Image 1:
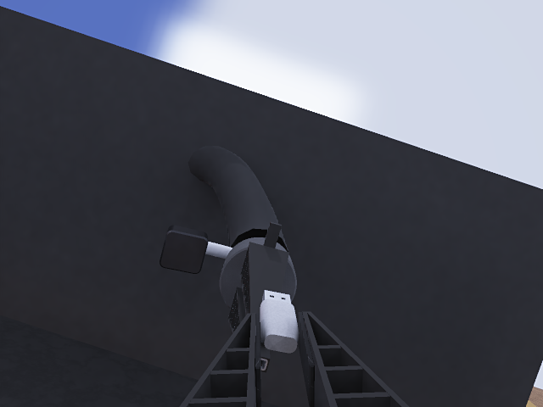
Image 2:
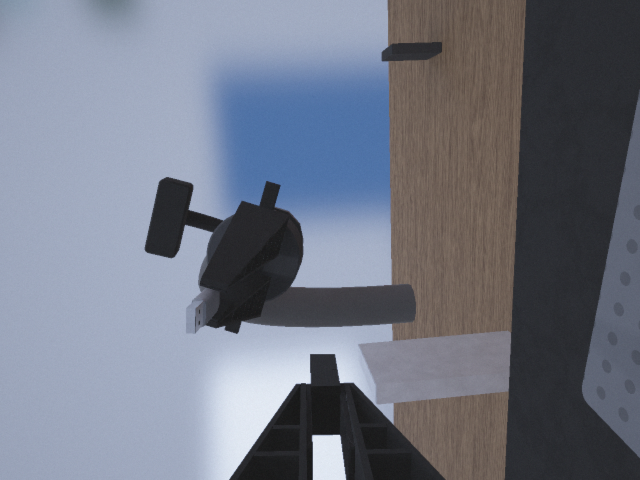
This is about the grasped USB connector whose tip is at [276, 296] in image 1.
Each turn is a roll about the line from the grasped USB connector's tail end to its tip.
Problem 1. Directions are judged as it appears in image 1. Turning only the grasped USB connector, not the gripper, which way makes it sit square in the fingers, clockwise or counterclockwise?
counterclockwise
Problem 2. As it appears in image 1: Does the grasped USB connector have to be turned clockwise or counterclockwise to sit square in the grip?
counterclockwise
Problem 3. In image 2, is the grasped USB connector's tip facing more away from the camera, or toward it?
toward
